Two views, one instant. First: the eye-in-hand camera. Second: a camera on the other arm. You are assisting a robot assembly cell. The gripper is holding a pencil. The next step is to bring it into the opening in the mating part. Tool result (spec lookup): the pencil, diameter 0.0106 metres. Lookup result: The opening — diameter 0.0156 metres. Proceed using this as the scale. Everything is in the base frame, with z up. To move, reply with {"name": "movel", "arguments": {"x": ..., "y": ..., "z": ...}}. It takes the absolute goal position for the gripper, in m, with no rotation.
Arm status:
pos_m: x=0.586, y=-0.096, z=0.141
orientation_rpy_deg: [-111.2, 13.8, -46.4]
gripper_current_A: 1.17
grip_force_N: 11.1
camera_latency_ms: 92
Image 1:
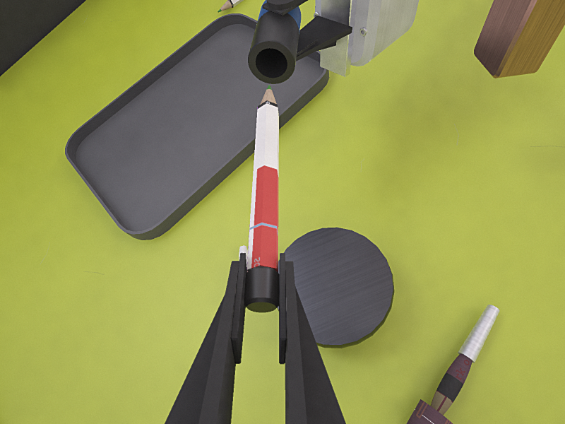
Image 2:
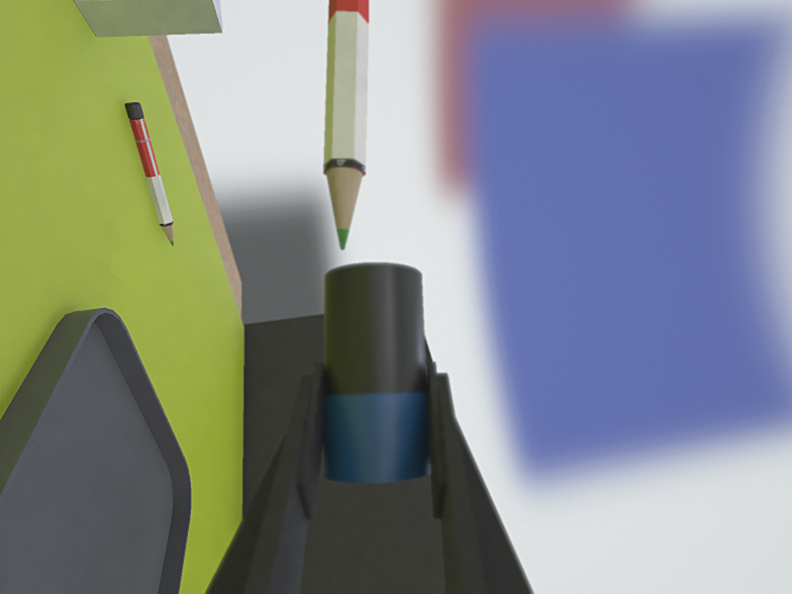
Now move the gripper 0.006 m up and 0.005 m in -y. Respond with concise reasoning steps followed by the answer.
Now at x=0.586, y=-0.096, z=0.141
Move by x=0.000, y=-0.005, z=0.006
x: 0.586 + 0.000 = 0.586
y: -0.096 - 0.005 = -0.101
z: 0.141 + 0.006 = 0.147
So: {"name": "movel", "arguments": {"x": 0.586, "y": -0.101, "z": 0.147}}
